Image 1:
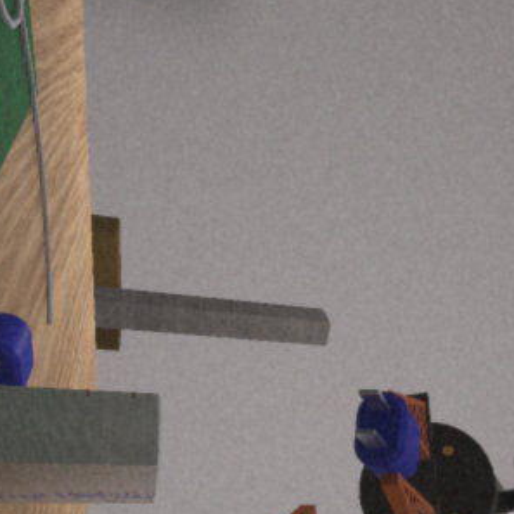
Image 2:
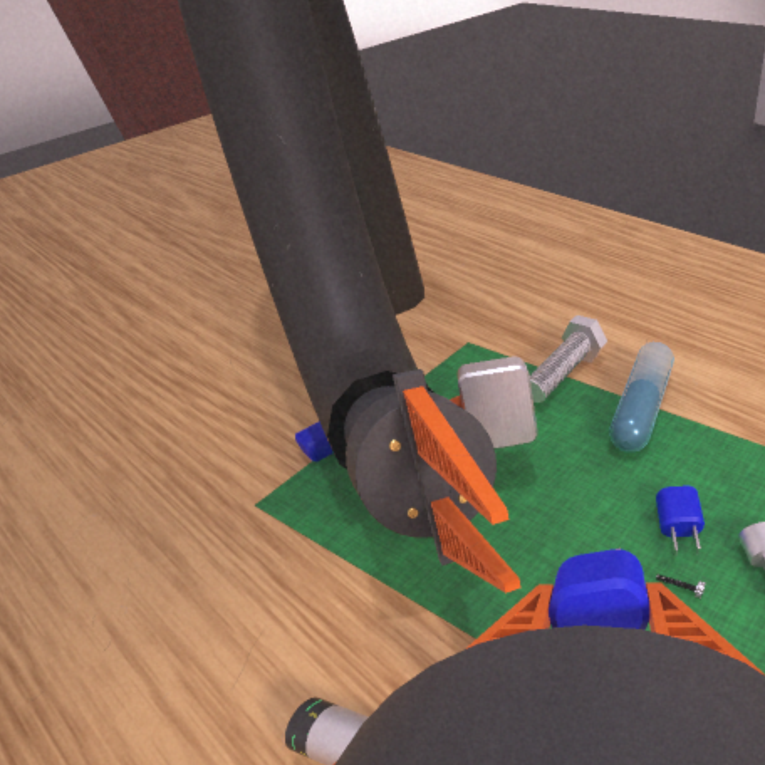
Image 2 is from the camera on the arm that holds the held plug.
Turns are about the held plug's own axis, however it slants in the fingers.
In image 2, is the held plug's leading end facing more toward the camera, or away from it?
away
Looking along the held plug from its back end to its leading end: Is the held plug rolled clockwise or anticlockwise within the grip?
anticlockwise
